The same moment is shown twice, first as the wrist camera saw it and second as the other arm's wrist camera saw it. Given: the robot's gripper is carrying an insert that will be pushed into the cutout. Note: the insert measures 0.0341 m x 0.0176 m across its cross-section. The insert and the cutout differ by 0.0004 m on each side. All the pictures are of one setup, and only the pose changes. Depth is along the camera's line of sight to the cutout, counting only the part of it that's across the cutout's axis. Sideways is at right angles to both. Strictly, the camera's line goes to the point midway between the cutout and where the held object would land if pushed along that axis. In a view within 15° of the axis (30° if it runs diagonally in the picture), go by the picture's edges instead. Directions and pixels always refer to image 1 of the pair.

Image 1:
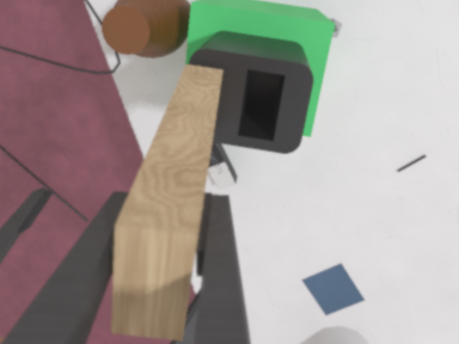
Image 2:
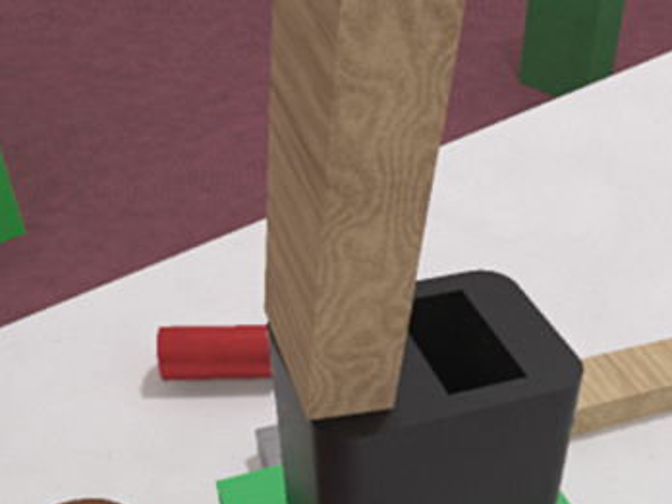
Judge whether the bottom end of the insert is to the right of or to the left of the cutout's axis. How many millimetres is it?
Left, 28.9 mm
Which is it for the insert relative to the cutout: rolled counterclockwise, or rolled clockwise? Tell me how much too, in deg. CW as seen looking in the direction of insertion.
Clockwise, 1.3 degrees
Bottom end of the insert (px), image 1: (200, 99)
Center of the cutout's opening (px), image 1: (260, 106)
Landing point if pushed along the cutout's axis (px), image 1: (201, 98)

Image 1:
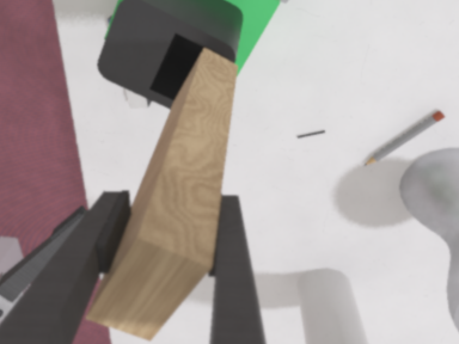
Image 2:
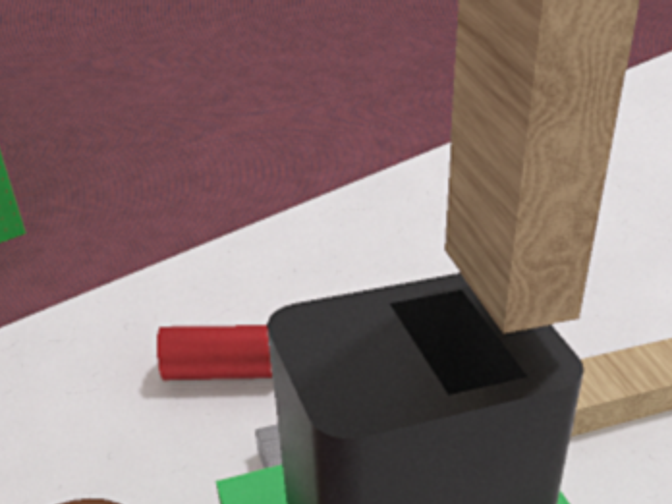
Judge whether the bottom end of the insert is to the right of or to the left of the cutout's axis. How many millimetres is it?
Right, 14.2 mm
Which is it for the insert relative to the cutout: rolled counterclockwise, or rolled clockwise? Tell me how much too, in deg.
Clockwise, 2.0 degrees
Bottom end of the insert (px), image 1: (204, 85)
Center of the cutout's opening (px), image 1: (178, 70)
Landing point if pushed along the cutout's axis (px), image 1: (207, 76)

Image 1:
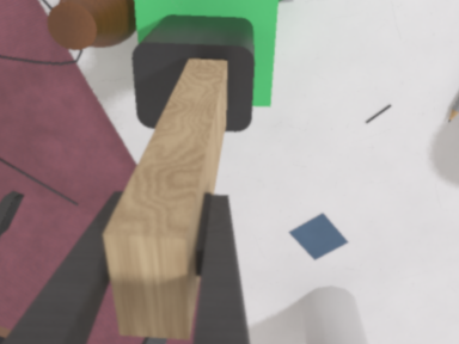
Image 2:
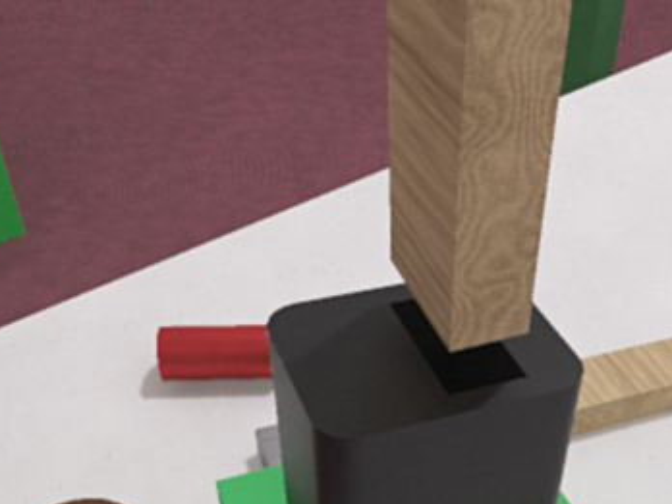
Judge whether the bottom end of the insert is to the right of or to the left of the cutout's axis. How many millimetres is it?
Right, 0.2 mm
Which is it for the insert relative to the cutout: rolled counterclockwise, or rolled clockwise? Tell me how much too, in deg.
0.0 degrees
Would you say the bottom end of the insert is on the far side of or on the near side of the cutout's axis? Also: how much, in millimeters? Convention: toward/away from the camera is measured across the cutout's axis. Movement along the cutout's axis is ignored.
Near side, 3.1 mm
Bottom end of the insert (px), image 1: (208, 92)
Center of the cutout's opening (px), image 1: (208, 90)
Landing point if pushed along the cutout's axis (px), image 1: (210, 85)

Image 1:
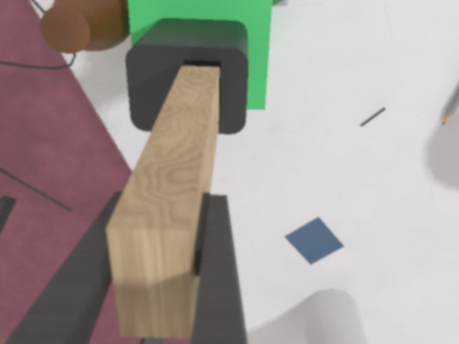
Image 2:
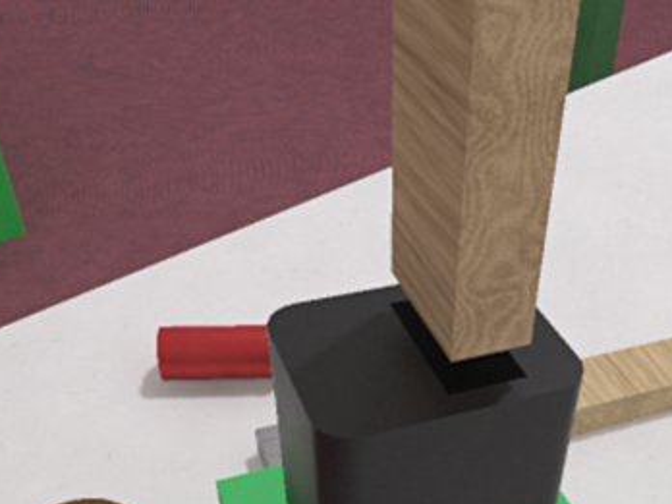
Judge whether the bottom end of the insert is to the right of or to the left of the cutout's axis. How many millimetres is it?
0.0 mm
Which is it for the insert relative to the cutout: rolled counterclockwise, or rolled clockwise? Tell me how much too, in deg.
0.0 degrees
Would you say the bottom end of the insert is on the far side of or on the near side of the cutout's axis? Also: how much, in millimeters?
0.0 mm
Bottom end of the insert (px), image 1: (200, 99)
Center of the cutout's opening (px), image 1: (202, 93)
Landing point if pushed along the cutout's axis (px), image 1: (202, 93)

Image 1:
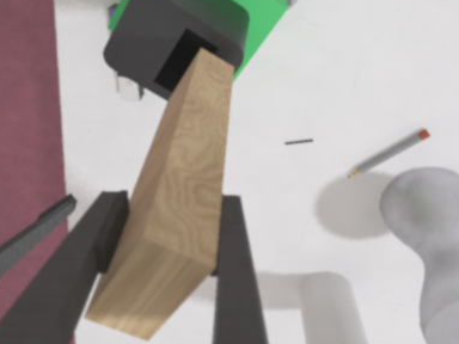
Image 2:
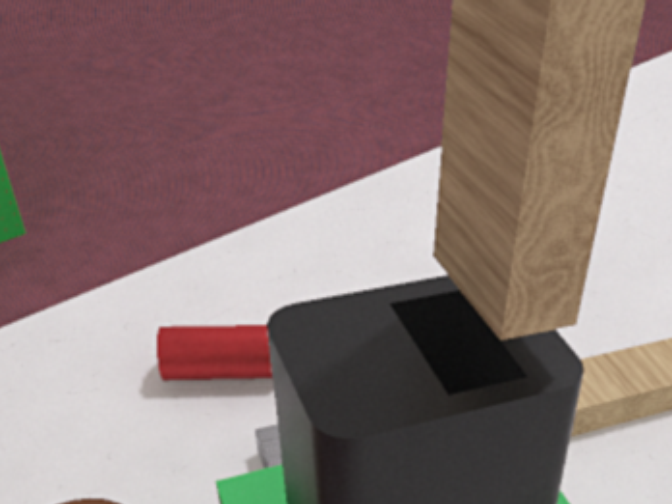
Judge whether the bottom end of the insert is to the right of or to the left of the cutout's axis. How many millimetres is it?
Right, 10.1 mm
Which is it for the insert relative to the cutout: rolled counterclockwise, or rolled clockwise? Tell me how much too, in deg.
Counterclockwise, 1.1 degrees
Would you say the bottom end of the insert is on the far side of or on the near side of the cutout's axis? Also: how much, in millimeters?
Far side, 1.6 mm
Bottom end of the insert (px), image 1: (199, 85)
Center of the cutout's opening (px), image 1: (185, 65)
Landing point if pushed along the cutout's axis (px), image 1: (203, 75)
